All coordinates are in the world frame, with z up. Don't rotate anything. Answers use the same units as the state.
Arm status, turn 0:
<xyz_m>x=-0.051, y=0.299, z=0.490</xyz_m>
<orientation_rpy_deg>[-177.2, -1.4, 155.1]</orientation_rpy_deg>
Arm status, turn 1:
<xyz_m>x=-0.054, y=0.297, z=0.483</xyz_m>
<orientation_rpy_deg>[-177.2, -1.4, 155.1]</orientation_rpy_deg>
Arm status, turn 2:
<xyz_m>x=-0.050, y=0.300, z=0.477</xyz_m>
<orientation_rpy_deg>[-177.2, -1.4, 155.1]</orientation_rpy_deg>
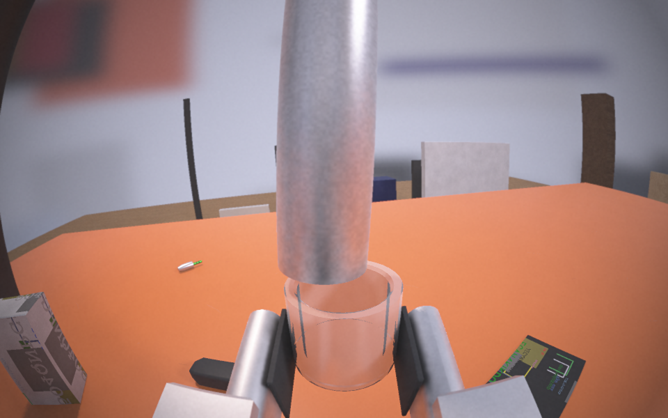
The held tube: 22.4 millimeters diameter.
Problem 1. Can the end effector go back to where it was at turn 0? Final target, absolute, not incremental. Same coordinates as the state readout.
x=-0.051, y=0.299, z=0.490
